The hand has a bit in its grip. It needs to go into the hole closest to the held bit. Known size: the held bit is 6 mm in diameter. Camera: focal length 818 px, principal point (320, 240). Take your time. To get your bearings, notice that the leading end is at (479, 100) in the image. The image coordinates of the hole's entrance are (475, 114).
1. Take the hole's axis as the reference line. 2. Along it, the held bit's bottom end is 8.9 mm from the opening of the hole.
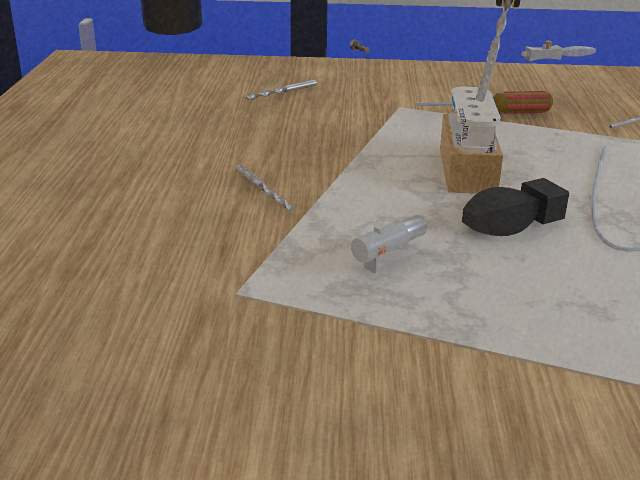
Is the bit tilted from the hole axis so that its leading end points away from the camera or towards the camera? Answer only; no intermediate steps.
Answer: towards
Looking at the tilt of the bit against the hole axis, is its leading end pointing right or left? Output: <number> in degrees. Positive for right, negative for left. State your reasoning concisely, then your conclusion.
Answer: Leading end at (479, 100)
50 mm back along its center line: (500, 26)
If it were straight, that would be at (488, 25)
The difference has a component of 12.7 px right
At about 1.58 px/mm, that's 12.7 / 1.58 = 8.0 mm
Its rear end leans asin(8.0 / 50) = 9° that way, so its leading end points left
So: -9
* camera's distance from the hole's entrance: 56.8 cm
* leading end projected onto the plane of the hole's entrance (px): (478, 113)
